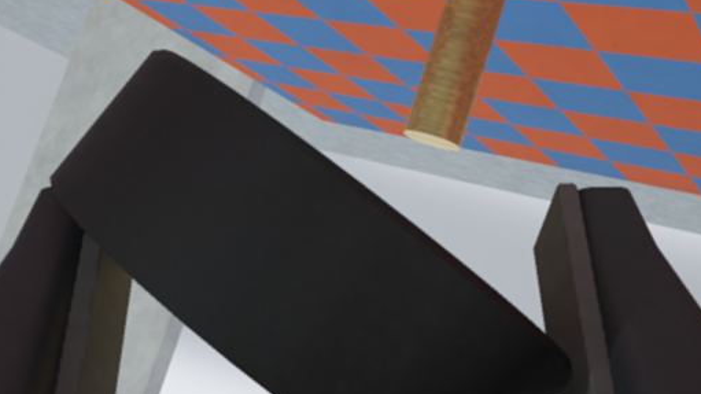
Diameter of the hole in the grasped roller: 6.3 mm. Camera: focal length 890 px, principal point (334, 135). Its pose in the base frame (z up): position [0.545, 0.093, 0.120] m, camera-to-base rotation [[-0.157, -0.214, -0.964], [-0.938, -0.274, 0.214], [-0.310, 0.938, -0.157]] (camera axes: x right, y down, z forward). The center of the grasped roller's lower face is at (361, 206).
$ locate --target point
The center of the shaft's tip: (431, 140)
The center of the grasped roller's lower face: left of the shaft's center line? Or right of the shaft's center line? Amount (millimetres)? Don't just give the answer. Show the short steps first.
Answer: Leading end at (361, 206), shaft at (431, 140)
Gap along the axis ≈ 8.0 mm
Pushed straight on, it lands at (386, 127)
Its miss has a component of 47.0 px left
Scale that way ≈ 10.45 px/mm
Offset = 47.0 / 10.45 = 4.5 mm
Answer: Left, 4.5 mm

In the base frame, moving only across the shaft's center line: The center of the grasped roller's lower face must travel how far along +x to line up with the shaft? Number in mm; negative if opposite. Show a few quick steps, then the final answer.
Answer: Move right ≈ 4.5 mm, along [-0.14, -0.99, 0.00]
Move farther from the camera ≈ -0.4 mm, along [-0.99, 0.14, 0.00]
x: 4.5 × -0.14 + -0.4 × -0.99 = -0.2 mm
Answer: -0.2

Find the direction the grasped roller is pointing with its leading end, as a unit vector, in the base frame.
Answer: [-0.02, -0.34, -0.94]

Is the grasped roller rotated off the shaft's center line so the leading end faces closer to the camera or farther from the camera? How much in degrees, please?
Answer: Closer, 1°

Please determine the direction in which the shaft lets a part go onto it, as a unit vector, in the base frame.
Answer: [0.00, 0.00, -1.00]

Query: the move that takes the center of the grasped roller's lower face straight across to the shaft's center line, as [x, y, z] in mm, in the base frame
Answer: [-0.2, -4.5, 0.0]
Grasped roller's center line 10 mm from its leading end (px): (296, 290)
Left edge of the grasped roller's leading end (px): (166, 56)
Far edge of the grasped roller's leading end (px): (363, 221)
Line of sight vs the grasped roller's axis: 87°
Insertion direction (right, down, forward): [0.31, -0.94, 0.16]
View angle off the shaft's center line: 79°
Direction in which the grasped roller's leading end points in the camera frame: [0.61, -0.79, 0.10]
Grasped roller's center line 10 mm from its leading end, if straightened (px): (328, 308)
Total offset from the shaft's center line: 4.5 mm
